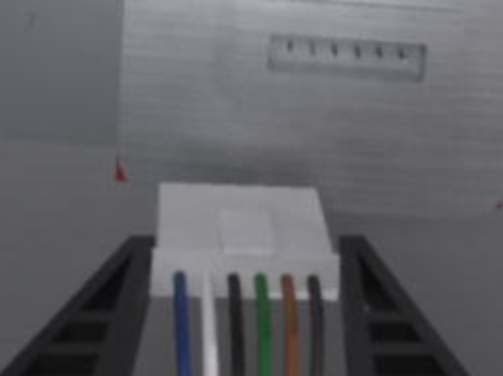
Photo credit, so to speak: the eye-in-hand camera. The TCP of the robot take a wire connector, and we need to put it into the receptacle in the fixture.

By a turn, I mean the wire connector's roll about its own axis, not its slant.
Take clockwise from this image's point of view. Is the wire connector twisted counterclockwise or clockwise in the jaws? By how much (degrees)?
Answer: Clockwise, 5.9 deg
